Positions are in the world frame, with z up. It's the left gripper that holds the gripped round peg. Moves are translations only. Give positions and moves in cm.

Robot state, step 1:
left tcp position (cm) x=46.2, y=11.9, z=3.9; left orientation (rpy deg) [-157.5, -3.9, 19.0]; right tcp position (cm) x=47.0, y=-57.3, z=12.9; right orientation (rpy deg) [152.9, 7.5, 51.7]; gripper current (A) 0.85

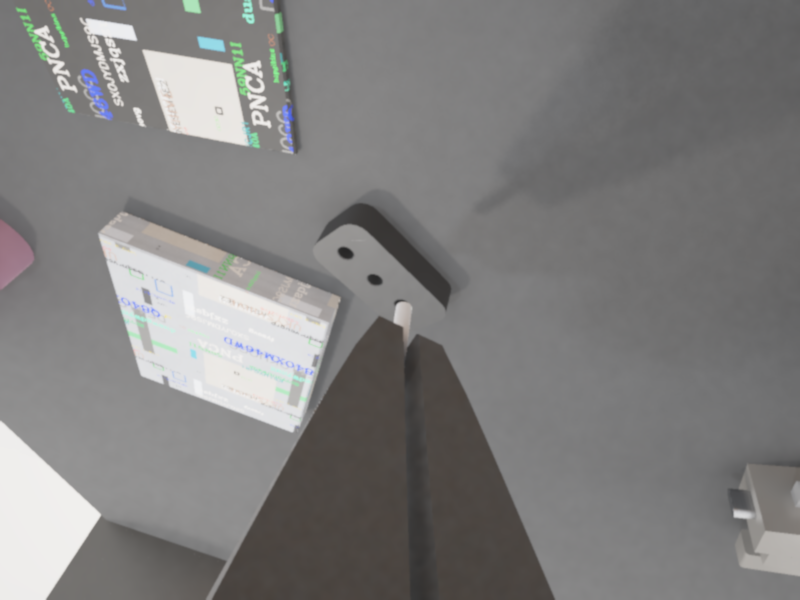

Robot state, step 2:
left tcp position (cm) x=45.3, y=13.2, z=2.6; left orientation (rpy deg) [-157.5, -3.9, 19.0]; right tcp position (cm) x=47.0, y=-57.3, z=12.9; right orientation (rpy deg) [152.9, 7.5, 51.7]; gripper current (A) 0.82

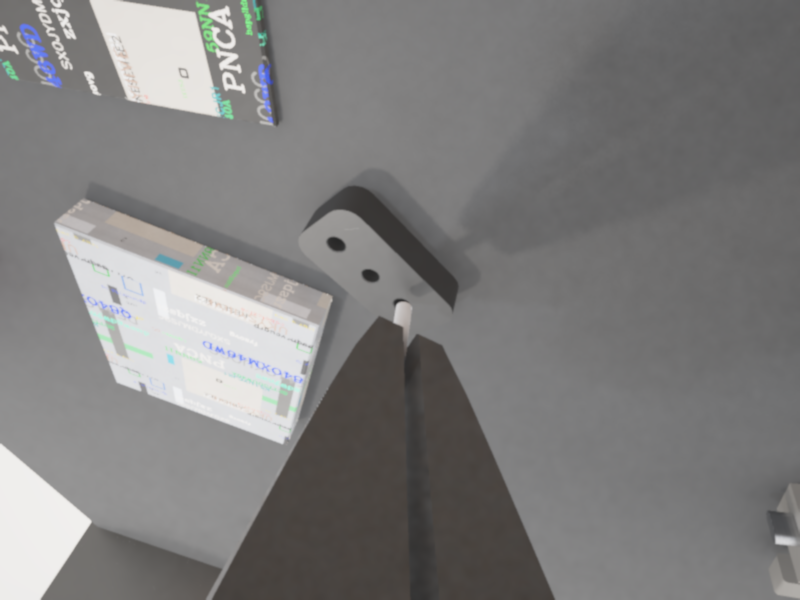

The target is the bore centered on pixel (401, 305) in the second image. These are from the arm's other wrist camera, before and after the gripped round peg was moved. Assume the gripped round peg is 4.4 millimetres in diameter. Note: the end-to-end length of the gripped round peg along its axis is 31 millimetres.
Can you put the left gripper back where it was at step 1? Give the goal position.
x=46.2, y=11.9, z=3.9
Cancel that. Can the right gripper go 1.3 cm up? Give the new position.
x=47.0, y=-57.3, z=14.2
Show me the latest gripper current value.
0.82 A
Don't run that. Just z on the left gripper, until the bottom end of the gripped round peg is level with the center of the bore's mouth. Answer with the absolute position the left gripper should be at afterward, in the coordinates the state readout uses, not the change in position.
x=45.3, y=13.2, z=2.2
